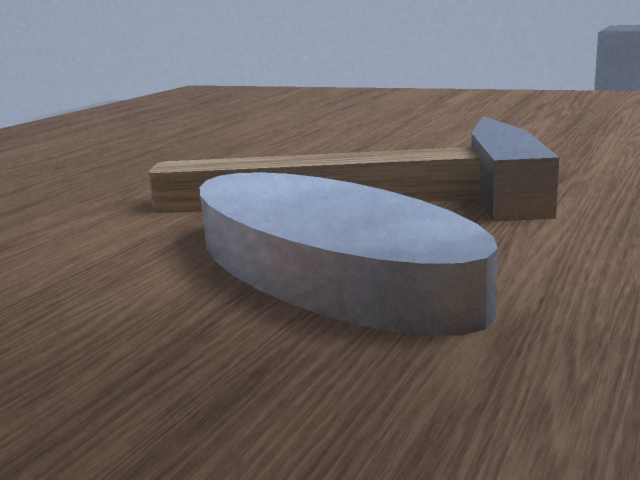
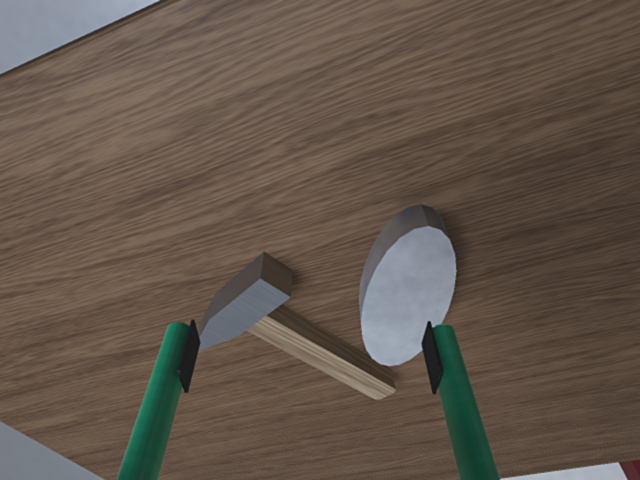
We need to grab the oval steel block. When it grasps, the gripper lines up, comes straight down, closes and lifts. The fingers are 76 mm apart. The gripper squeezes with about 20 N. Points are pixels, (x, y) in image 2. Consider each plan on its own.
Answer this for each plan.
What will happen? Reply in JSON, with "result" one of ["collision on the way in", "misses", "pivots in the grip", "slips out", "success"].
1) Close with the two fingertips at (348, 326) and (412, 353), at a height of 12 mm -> {"result": "slips out"}
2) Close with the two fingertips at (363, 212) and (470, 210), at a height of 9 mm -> {"result": "slips out"}
